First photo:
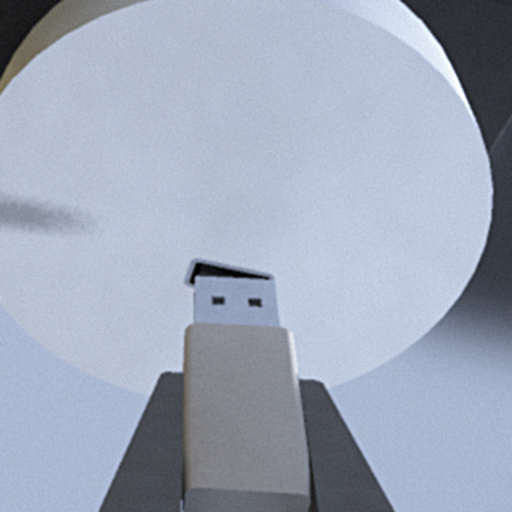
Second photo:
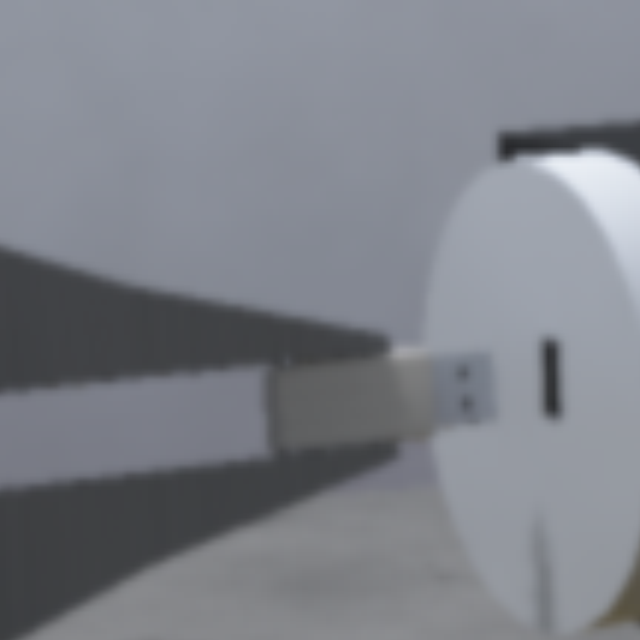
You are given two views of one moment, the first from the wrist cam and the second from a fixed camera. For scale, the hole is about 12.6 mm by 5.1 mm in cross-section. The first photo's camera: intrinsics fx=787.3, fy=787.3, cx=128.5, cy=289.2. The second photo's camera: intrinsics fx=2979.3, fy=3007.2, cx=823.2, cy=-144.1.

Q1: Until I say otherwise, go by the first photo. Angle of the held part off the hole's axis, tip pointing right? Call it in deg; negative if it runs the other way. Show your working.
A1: Tip at (233, 288)
30 mm back along its center line: (242, 443)
If it were straight, that would be at (235, 452)
The difference has a component of 6.9 px right
At about 8.17 px/mm, that's 6.9 / 8.17 = 0.8 mm
Its rear end leans asin(0.8 / 30) = 2° that way, so its tip points left
Final answer: -2

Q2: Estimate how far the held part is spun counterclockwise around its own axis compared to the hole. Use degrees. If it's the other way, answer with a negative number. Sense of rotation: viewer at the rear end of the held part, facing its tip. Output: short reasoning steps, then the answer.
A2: Across its tip, its midline runs from (194, 286) to (273, 290)
Matched to the hole, that would run from (195, 280) to (271, 296)
So it's rolled about 11° counterclockwise
Final answer: 11

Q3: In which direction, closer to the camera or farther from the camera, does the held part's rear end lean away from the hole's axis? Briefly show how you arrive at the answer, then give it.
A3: Tip at (233, 288)
30 mm back along its center line: (242, 443)
If it were straight, that would be at (235, 452)
The difference has a component of 8.8 px closer to the camera
At about 4.8 px/mm, that's 8.8 / 4.8 = 1.8 mm
Its rear end leans asin(1.8 / 30) = 3° that way, so its tip points farther from the camera
Final answer: Closer

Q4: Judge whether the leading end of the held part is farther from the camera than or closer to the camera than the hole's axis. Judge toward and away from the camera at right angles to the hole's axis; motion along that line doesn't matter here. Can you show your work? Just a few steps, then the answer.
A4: The first photo: tip at (233, 288), hole at (229, 280)
The second photo: tip at (490, 385), hole at (551, 378)
Let g be the gap along the axis, d the offset away from the first photo's camera, and s the offset to the right in the first photo
s ≈ 0.8 mm
In the first photo it looks 1.3 mm out along the axis: 0.67 g + 0.74 d = 1.3
In the second photo it looks 10.5 mm out along the axis: 0.88 g - 0.48 d + 0.04 s = 10.5
Solving: g = 8.6 mm, d = -6.0 mm
Final answer: Closer

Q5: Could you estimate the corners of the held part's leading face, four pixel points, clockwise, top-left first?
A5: (195, 275), (275, 279), (271, 301), (193, 297)

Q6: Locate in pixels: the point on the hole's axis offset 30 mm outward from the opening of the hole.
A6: (229, 427)

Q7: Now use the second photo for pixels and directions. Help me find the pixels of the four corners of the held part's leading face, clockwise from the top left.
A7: (481, 351), (492, 349), (499, 420), (488, 421)

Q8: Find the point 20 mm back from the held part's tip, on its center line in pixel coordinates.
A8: (382, 397)

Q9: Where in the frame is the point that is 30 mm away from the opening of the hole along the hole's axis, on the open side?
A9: (394, 400)

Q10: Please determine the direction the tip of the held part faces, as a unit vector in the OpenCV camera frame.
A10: [0.86, -0.01, 0.52]

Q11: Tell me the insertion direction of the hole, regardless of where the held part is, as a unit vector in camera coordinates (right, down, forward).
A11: [0.82, -0.02, 0.57]

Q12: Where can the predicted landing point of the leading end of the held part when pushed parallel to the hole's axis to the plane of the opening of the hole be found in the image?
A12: (534, 379)

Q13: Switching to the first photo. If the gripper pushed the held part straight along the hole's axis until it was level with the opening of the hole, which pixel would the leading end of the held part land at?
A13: (233, 251)
